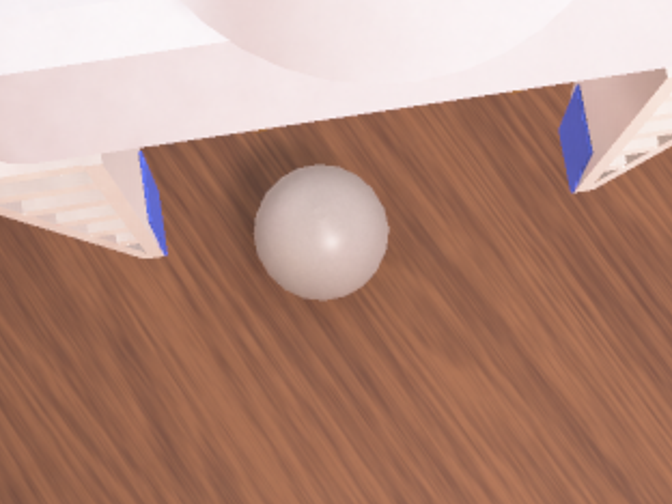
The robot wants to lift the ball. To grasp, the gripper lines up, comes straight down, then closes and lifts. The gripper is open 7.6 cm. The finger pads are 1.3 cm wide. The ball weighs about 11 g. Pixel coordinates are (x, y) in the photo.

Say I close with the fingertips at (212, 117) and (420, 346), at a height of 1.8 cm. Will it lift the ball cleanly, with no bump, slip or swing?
Yes.
